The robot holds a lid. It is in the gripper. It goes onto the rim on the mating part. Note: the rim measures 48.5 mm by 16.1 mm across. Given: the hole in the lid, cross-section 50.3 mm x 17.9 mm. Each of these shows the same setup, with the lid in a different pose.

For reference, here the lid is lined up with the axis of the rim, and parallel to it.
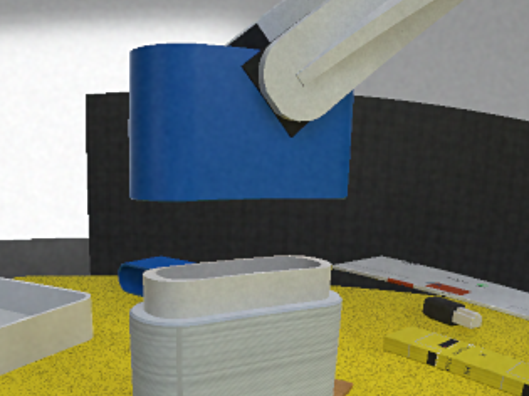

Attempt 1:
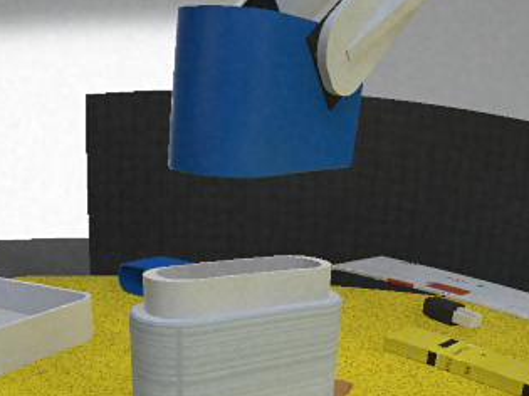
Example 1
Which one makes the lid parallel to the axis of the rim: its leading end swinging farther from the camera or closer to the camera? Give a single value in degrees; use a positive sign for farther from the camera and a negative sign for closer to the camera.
-7
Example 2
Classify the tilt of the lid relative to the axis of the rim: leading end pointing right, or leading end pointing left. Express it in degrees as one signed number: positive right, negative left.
-3
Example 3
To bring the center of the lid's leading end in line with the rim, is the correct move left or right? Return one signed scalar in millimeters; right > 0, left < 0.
-5.1
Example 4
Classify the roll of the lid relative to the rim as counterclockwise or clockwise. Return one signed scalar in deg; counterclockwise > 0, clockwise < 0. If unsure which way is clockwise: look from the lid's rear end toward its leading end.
22
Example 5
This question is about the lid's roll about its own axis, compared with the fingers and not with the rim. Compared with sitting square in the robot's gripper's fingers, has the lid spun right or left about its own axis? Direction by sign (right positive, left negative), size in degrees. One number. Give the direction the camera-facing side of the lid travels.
-1
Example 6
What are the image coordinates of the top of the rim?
[242, 266]

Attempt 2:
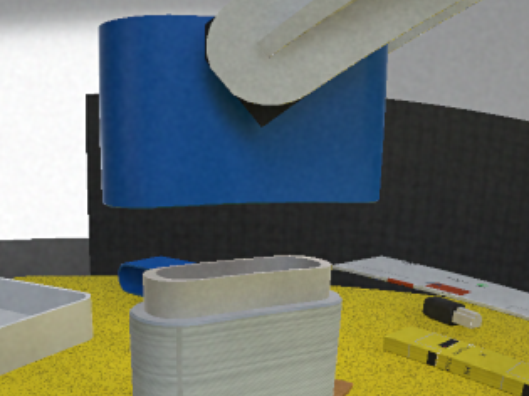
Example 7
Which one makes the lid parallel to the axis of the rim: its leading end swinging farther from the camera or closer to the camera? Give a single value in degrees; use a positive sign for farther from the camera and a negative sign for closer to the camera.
-2
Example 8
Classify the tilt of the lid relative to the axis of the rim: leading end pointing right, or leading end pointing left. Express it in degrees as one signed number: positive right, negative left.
1
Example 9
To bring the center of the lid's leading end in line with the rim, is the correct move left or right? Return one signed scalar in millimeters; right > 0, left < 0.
-0.4
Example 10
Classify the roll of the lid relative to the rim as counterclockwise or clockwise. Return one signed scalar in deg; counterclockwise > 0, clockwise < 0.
-11
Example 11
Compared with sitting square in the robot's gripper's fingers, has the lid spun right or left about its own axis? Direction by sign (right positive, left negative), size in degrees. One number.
28
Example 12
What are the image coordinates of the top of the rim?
[242, 266]

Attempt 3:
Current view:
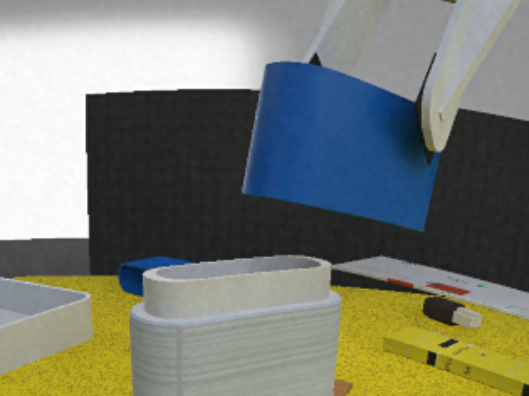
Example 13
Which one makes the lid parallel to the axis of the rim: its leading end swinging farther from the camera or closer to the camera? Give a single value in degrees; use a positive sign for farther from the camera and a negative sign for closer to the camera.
6
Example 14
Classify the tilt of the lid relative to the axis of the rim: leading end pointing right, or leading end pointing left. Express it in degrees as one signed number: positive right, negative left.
-8
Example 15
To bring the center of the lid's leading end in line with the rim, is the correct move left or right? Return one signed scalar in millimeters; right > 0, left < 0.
-22.6
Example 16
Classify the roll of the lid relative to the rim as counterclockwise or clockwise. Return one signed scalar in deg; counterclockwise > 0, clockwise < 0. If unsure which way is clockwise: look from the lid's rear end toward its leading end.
-2
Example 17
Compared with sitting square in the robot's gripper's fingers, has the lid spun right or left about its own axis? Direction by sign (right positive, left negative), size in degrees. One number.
-27
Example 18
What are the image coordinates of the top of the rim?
[242, 266]

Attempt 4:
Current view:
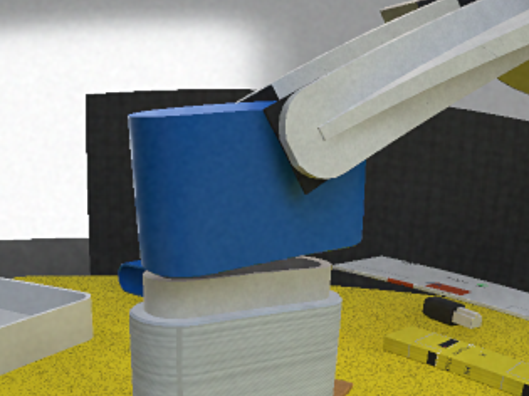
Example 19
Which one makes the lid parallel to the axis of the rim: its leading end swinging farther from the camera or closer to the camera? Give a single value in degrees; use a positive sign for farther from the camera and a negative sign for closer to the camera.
-8
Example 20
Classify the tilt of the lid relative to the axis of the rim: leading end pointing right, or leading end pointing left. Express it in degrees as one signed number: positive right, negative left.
3
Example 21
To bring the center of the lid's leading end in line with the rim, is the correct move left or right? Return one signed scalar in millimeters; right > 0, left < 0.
-3.2
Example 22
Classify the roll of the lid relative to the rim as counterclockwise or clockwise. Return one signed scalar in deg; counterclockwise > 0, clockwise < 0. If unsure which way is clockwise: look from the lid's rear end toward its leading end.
-2
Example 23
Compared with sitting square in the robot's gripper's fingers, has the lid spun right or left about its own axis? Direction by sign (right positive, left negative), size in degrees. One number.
-4
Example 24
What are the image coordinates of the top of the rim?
[242, 266]

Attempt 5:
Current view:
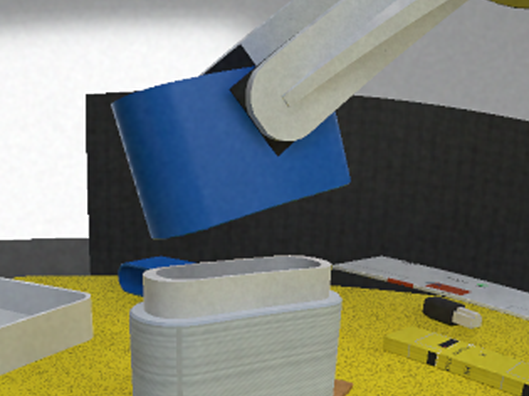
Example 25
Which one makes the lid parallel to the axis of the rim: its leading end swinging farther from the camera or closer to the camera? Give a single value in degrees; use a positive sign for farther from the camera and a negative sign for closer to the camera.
-1
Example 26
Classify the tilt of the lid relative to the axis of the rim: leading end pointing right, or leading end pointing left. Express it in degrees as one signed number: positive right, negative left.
16
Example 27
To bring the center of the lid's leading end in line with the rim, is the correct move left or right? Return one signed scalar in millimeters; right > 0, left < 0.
-2.7
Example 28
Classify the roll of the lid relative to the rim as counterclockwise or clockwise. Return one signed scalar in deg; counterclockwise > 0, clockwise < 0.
1
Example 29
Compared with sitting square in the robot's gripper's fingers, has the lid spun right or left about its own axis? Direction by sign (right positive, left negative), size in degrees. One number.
1
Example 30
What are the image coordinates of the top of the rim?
[242, 266]

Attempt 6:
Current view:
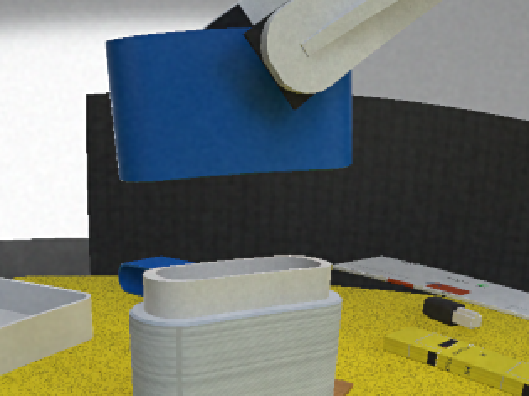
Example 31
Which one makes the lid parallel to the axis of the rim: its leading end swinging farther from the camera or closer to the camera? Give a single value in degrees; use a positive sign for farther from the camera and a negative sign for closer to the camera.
-8
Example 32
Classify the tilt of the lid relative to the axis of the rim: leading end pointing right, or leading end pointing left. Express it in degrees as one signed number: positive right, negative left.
4
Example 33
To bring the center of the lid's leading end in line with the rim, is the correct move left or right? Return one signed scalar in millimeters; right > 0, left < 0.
2.2
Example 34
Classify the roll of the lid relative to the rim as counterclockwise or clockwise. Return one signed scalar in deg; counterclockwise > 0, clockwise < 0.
-25
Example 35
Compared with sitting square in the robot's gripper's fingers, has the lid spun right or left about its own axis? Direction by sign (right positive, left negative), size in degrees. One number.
-25
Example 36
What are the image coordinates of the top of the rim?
[242, 266]

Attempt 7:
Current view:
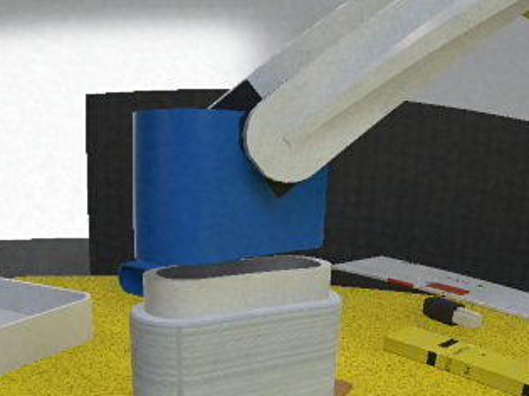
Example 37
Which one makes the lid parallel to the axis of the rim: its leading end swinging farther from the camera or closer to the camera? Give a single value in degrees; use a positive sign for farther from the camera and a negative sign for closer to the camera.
0
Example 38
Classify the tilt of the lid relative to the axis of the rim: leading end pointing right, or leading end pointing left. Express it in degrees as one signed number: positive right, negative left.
0
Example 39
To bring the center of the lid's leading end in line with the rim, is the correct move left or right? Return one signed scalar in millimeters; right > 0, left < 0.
1.7
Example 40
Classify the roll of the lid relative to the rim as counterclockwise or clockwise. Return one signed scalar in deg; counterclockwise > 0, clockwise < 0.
15
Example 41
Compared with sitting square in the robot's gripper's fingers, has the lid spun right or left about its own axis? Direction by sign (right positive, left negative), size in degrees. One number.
24
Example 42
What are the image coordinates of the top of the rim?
[242, 266]
